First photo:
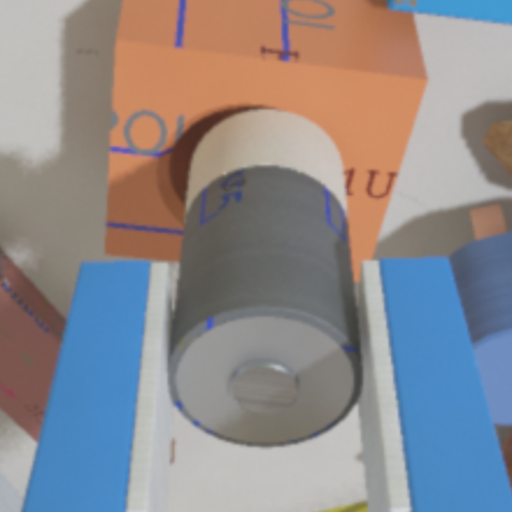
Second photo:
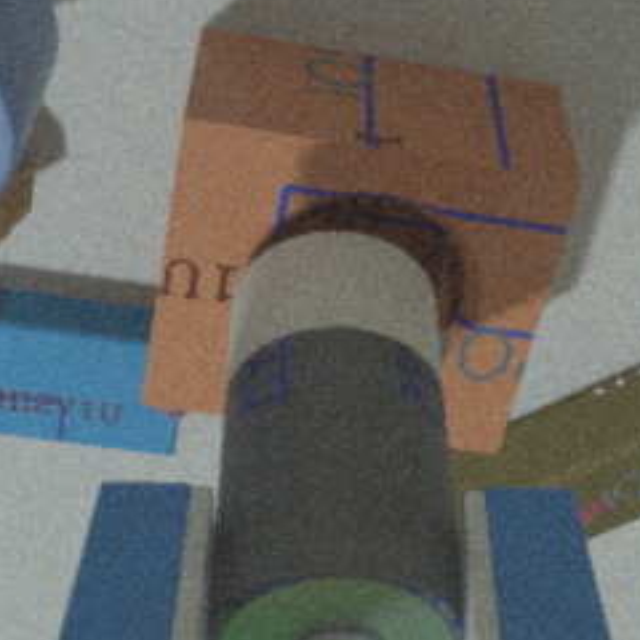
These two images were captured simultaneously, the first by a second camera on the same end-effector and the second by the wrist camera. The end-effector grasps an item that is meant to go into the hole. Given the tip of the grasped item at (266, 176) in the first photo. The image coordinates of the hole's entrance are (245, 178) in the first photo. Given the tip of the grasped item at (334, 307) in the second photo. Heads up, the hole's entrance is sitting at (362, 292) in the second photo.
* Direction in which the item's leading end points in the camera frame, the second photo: [-0.02, -0.58, 0.81]
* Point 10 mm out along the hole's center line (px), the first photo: (245, 216)
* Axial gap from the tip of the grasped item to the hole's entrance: 1.3 mm

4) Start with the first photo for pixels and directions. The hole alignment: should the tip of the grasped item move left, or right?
Left

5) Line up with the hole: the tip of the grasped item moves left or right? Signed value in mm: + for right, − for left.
-3.6
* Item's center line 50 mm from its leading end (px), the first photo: (264, 383)

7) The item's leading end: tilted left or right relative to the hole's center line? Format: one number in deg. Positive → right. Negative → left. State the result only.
1

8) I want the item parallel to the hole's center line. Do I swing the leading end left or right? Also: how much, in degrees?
Left, 1°
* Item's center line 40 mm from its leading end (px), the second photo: (336, 568)

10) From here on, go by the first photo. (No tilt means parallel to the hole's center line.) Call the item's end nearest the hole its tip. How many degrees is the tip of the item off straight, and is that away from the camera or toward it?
6°, away from the camera

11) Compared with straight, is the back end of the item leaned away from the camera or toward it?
Toward the camera
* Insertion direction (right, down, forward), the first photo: [0.00, -0.71, 0.70]
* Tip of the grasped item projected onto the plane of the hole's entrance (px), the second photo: (334, 301)

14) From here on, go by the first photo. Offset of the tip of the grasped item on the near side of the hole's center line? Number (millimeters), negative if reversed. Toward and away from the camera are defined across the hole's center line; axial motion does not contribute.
1.6
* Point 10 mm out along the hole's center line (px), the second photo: (363, 341)
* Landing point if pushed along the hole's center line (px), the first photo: (266, 171)

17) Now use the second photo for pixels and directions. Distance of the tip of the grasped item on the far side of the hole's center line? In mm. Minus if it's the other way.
1.5

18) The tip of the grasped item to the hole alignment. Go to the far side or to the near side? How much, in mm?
Near side, 1.5 mm

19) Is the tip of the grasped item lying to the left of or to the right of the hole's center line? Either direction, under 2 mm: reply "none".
Left

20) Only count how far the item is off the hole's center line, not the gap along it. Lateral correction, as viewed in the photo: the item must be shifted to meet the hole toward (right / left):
Right
